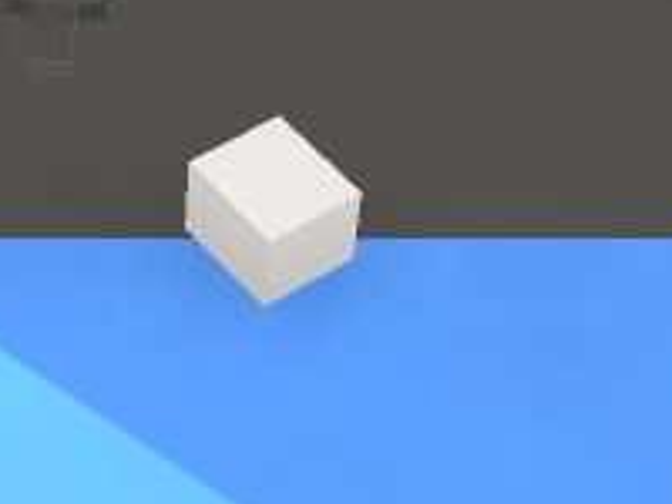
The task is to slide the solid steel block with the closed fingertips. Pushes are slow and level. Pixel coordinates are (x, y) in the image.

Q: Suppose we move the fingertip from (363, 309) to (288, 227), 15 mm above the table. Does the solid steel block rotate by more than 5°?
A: No.
